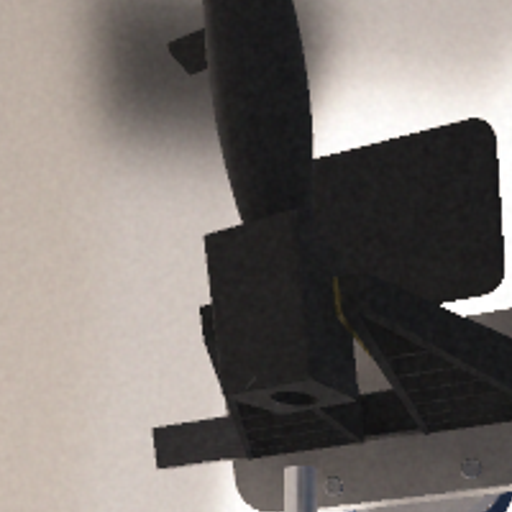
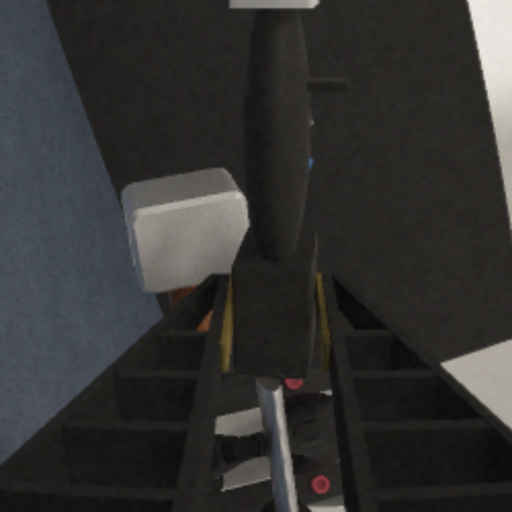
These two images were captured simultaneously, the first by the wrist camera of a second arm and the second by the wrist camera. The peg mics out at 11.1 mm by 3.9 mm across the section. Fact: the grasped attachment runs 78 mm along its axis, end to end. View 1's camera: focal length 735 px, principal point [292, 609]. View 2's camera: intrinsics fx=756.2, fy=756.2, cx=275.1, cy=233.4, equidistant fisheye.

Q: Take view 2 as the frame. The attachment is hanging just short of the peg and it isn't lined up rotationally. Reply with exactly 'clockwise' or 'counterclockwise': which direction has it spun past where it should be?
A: clockwise

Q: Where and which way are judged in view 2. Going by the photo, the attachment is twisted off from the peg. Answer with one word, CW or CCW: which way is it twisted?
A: CW

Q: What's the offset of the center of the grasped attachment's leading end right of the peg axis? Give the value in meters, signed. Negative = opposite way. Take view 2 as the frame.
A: +0.0022

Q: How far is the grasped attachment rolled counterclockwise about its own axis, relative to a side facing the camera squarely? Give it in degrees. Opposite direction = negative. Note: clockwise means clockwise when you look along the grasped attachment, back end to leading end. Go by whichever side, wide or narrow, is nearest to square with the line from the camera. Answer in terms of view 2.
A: -6

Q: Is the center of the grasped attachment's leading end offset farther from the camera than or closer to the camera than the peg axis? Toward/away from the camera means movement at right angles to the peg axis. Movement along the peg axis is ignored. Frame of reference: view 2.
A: closer

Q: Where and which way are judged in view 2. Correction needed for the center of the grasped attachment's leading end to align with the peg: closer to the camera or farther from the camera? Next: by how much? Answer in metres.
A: 0.0077 m farther
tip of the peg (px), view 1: [301, 469]
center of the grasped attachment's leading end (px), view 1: [295, 398]
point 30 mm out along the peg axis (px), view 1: [302, 184]
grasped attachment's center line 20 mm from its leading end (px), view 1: [276, 228]
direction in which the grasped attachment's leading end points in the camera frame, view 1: [0.11, 0.99, 0.10]
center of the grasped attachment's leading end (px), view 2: [277, 350]
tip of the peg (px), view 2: [267, 375]
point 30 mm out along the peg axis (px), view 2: [243, 212]
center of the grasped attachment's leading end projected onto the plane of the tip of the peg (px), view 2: [283, 397]
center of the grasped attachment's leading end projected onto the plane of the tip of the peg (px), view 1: [294, 473]

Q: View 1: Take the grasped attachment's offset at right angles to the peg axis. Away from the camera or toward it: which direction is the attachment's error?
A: Away from the camera.

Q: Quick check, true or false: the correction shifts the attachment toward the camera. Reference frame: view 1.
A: True
